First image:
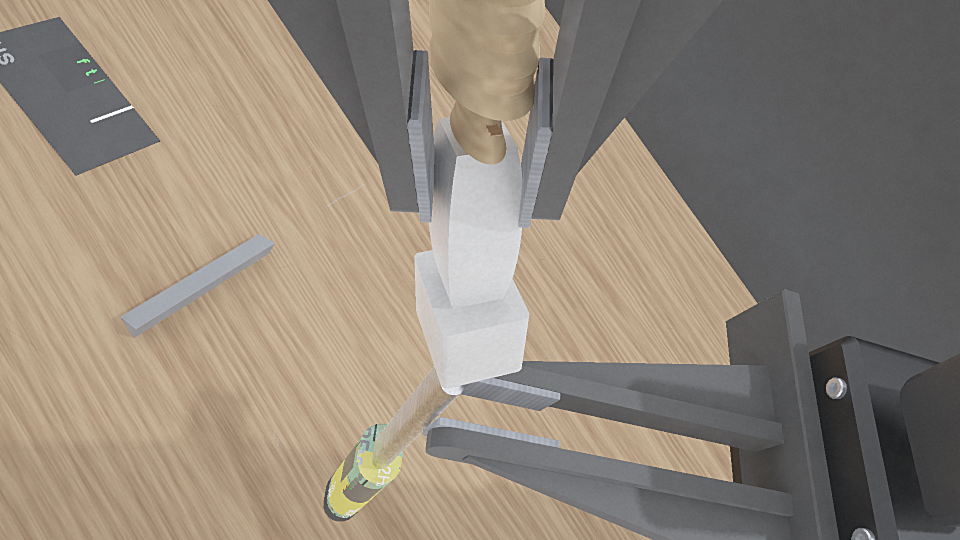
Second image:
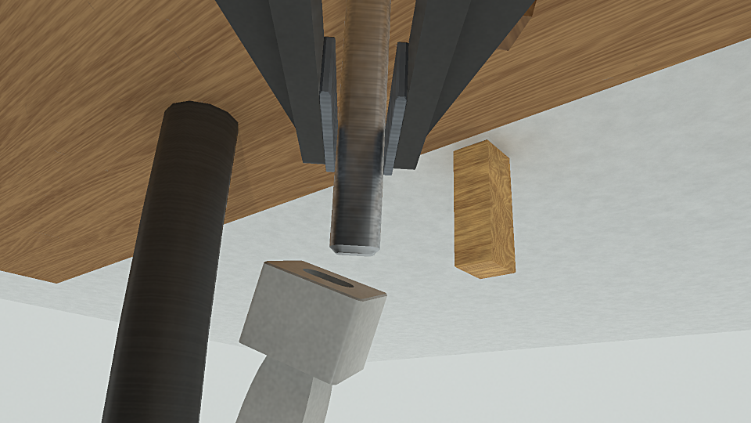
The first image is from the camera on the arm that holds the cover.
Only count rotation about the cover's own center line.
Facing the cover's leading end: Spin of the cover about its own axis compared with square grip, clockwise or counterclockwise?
clockwise
